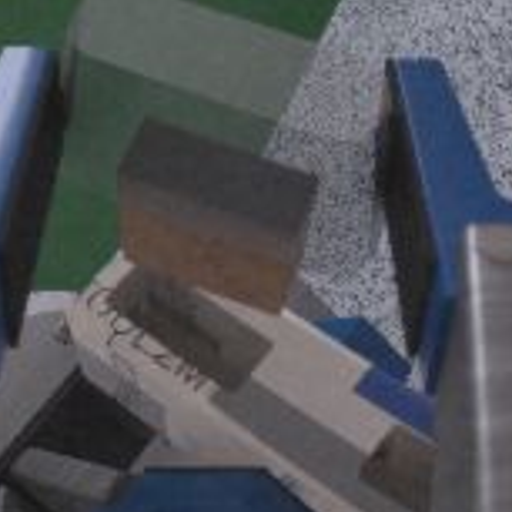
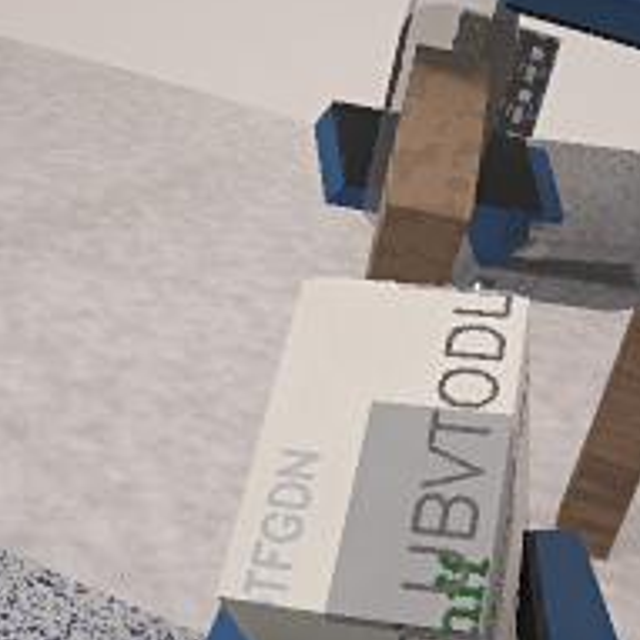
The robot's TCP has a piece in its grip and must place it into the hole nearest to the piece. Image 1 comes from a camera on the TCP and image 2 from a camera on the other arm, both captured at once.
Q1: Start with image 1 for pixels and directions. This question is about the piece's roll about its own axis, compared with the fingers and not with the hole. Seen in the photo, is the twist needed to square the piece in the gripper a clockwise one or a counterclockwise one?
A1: It's a counterclockwise twist.
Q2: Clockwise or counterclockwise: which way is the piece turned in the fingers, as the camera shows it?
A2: clockwise
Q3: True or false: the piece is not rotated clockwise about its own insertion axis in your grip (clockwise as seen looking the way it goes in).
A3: False
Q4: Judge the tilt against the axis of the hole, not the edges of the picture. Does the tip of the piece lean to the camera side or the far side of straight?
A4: It leans to the camera side, by 2°.
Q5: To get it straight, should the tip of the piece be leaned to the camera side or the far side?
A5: Lean it 2° to the far side.
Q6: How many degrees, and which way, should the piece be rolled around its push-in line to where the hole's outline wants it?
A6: 15° clockwise.
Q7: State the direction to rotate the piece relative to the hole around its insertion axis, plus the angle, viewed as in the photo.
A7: clockwise, 15°
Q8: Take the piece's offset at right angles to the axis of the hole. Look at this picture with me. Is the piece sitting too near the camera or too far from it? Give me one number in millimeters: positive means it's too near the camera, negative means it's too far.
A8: -4 mm
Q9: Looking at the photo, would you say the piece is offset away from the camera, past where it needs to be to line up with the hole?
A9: Yes
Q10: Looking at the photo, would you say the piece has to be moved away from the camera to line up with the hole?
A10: No
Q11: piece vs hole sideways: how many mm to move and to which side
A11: 3 mm, left
